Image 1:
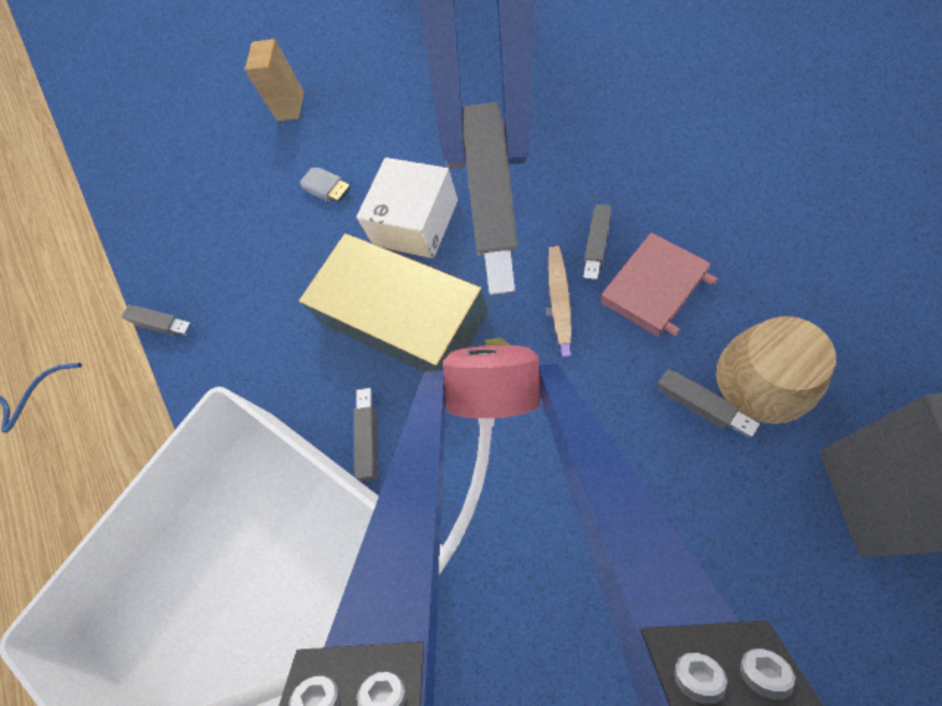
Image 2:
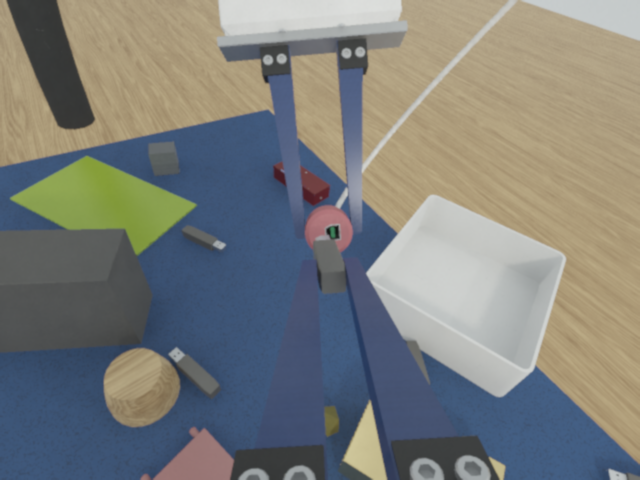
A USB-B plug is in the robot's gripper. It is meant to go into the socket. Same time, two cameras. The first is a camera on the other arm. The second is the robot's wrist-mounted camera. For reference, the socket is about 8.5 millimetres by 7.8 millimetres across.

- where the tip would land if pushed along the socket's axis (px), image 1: [505, 350]
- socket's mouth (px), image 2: [332, 232]
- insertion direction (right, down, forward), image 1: [0.06, 0.99, 0.15]
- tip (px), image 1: [502, 293]
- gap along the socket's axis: 17 mm
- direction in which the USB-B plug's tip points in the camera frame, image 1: [0.12, 0.99, 0.09]
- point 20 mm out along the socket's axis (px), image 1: [478, 284]
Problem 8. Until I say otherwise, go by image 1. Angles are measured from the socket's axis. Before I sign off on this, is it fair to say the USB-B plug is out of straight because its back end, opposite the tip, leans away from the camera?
Yes
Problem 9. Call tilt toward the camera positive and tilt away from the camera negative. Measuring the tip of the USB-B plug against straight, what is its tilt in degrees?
+3.7°
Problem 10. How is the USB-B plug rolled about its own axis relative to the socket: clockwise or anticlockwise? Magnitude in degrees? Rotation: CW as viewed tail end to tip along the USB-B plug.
clockwise, 2.9°
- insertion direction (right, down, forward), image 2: [-0.02, -0.25, 0.97]
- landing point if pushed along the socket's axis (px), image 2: [321, 234]
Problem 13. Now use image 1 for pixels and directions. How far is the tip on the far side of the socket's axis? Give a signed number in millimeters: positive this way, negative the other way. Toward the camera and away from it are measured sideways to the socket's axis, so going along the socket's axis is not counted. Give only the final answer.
1
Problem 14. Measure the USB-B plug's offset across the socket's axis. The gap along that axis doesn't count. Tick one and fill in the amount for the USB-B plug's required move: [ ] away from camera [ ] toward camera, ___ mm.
Toward camera, 1 mm
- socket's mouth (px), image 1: [482, 352]
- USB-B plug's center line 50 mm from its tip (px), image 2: [333, 280]
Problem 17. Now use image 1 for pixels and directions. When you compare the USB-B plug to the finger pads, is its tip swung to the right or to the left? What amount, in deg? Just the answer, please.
right, 3.2°
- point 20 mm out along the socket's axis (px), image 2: [334, 241]
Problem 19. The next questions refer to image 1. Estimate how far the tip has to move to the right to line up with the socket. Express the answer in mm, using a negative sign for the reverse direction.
-7
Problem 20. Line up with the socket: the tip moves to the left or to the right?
left
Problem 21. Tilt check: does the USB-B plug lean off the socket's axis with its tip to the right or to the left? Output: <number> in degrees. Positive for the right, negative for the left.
3.5
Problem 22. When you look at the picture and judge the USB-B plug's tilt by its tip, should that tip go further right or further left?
The tip should go further left.
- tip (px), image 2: [322, 242]
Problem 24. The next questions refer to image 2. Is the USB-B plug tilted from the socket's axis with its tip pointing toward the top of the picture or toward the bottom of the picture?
up
